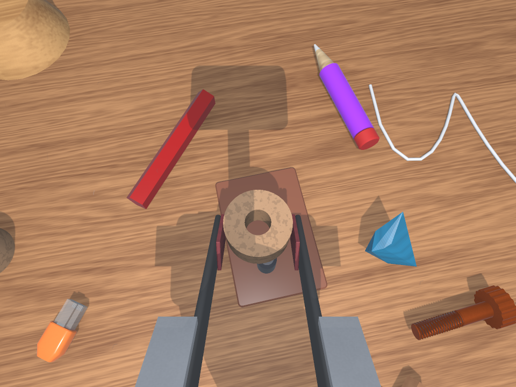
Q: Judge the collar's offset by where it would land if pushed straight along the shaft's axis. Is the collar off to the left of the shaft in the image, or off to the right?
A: It's off to the left.
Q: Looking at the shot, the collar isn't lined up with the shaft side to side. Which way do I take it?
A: Right
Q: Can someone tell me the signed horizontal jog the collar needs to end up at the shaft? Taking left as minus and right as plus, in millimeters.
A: +5 mm
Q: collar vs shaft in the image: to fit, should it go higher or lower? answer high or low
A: low
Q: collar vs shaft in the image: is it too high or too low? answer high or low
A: high
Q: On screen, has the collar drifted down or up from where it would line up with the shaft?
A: Up
